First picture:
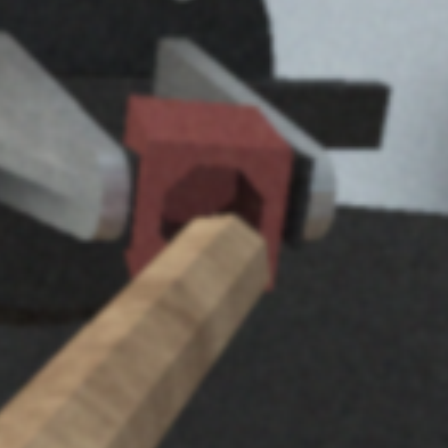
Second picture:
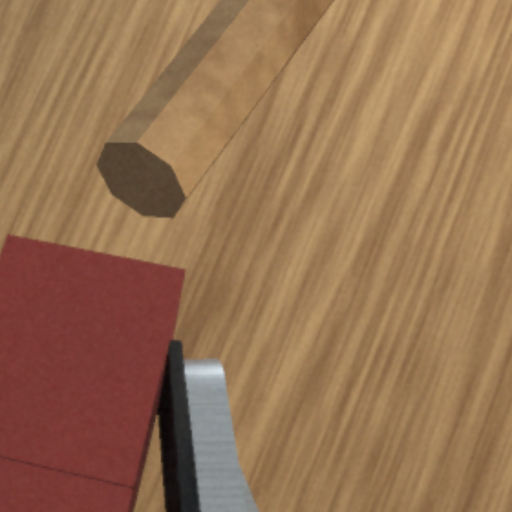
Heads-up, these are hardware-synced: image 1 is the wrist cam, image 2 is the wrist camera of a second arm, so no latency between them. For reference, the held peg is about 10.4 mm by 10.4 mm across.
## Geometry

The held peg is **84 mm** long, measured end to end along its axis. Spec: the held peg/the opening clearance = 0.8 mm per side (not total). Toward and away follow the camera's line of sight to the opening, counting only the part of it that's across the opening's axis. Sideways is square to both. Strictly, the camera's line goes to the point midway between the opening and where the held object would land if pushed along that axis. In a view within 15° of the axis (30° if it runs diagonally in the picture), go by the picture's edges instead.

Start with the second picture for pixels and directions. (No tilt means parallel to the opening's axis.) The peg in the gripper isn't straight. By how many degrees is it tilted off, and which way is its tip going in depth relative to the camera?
3°, tip away from the camera
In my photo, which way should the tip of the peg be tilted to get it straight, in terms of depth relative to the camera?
Toward the camera
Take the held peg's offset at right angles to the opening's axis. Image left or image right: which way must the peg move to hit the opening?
Image left
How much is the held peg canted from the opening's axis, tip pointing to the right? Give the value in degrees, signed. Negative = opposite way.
-18
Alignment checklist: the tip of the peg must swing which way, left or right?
right
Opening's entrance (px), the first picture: (211,216)
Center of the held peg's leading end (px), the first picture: (220,265)
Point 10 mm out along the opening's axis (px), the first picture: (222,238)
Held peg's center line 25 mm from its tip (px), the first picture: (169,325)
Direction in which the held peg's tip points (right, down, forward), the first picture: [0.30, -0.39, 0.87]
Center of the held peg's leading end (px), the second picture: (140,180)
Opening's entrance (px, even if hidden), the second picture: (93,302)
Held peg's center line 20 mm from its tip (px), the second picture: (229,65)
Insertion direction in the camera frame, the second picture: [-0.26, 0.85, -0.46]
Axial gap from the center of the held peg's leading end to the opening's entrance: 17 mm
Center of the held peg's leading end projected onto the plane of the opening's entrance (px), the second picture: (103,311)
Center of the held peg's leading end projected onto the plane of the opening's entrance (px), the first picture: (201,225)
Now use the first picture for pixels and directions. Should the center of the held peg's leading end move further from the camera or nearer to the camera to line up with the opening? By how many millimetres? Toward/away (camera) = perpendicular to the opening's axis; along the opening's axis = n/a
0 mm
